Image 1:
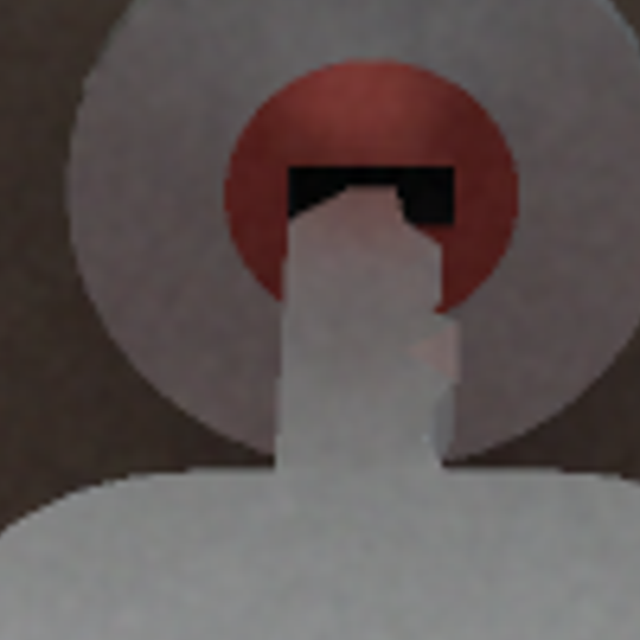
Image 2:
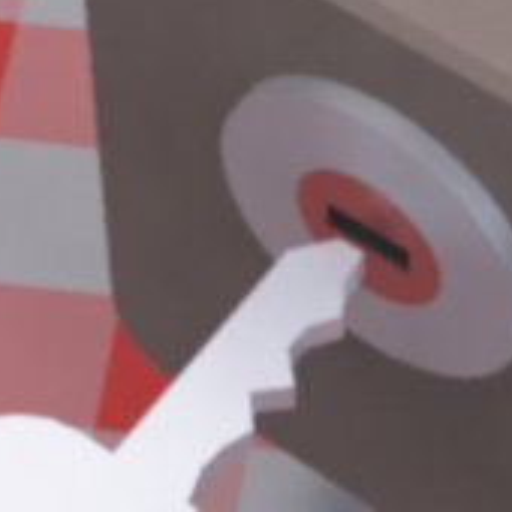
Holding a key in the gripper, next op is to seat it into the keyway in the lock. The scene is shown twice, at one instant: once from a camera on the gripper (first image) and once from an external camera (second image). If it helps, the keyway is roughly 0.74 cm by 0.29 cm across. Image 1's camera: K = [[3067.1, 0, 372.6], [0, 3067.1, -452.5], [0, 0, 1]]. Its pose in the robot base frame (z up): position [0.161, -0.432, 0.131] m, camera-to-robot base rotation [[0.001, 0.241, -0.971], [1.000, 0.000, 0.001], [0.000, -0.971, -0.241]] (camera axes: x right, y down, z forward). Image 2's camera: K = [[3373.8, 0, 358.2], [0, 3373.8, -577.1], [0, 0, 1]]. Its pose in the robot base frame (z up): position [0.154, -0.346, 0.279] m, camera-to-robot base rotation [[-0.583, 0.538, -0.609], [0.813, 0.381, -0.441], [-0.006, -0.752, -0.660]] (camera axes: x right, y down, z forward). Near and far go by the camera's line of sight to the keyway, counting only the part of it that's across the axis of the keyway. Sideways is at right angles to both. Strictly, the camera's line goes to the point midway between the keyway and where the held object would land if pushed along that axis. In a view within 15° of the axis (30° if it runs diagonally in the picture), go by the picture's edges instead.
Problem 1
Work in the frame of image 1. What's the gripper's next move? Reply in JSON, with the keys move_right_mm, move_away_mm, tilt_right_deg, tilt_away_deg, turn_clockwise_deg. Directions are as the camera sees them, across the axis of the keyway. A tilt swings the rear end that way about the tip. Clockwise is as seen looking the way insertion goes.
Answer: {"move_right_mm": 0.0, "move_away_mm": 0.0, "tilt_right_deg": 0, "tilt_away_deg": -1, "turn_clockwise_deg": 0}

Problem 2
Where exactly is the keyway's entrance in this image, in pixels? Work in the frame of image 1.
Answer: (371, 196)

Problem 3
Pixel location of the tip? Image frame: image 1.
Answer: (371, 217)

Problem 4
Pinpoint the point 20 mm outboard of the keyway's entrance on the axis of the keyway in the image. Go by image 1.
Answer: (371, 430)

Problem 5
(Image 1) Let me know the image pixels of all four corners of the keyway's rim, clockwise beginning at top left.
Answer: (288, 166), (455, 166), (454, 227), (288, 227)

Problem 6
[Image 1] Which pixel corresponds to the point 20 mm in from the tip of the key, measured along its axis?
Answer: (372, 462)

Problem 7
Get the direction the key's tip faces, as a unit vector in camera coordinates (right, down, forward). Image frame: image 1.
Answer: [0.00, -0.25, 0.97]

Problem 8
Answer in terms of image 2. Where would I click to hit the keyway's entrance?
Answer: (368, 237)

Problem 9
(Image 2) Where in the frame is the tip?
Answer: (351, 256)

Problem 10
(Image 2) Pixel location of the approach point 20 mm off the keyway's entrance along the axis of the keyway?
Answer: (202, 433)

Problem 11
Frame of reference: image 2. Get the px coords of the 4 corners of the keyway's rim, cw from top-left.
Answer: (327, 201), (409, 250), (409, 274), (327, 225)

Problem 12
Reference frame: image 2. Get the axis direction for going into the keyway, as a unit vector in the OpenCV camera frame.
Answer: [0.58, -0.54, 0.61]

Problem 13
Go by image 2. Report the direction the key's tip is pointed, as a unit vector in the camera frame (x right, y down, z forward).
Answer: [0.58, -0.55, 0.60]

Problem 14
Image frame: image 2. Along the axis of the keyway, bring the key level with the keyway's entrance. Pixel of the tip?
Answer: (368, 237)

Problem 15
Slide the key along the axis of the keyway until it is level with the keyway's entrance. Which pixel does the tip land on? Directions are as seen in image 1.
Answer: (371, 196)
